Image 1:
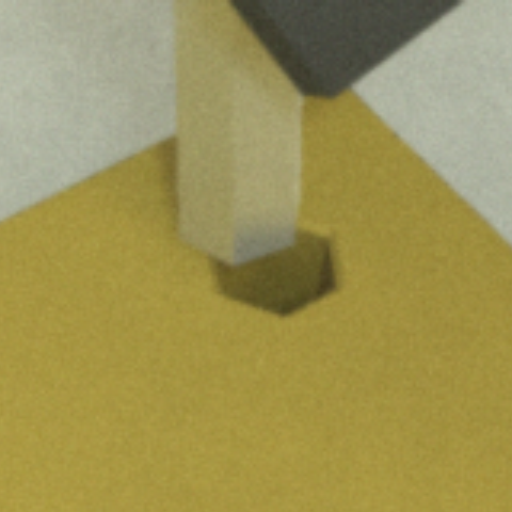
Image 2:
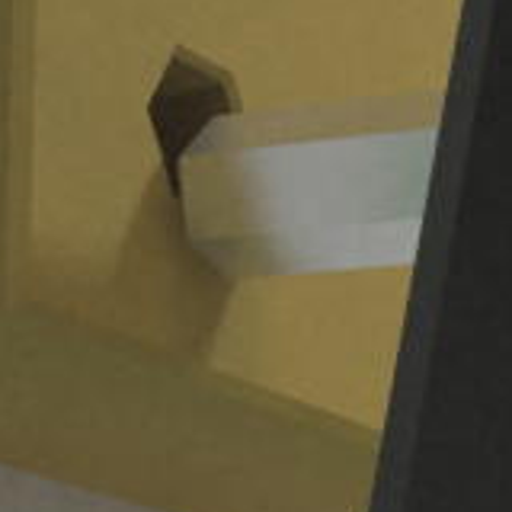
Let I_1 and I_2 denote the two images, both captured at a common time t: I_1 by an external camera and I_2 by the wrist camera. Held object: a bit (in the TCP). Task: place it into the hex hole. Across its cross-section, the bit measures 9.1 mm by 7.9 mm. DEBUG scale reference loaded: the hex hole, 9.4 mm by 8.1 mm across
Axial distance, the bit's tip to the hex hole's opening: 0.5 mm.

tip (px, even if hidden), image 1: (239, 222)
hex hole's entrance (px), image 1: (274, 260)
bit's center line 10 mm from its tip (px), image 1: (239, 119)
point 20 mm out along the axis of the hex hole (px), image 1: (312, 49)
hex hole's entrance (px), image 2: (204, 135)
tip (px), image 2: (213, 199)
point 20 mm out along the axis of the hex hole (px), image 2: (502, 61)
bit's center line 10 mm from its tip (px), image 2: (365, 183)
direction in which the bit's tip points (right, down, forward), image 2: [-0.88, -0.01, 0.47]
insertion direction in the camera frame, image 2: [-0.84, 0.07, 0.53]
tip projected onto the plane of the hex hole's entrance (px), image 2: (206, 200)
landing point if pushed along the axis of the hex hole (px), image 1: (238, 228)

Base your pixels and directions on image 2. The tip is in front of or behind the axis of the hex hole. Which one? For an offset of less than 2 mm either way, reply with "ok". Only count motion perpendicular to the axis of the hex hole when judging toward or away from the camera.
ok

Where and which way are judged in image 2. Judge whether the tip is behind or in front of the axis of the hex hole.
in front

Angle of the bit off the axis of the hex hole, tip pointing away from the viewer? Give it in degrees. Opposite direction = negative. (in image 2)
-3

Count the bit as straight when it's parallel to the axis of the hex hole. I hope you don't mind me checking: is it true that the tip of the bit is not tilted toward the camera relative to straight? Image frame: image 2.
No

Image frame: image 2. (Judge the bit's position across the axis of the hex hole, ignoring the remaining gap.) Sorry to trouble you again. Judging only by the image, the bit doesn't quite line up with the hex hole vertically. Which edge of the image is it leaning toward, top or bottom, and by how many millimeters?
Bottom, 4 mm

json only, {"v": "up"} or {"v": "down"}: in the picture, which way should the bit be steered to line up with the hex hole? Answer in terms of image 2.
{"v": "up"}

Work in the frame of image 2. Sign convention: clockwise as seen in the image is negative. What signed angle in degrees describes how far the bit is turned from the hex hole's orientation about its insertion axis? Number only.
-12

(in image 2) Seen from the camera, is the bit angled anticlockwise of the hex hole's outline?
No

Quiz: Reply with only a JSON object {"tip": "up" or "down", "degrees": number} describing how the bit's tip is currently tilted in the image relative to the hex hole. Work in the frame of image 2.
{"tip": "up", "degrees": 6}

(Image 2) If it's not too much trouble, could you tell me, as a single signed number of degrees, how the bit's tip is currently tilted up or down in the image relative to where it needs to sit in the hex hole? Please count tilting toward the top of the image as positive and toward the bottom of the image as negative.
+6°

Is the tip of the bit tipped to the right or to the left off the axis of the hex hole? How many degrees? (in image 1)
6 deg right
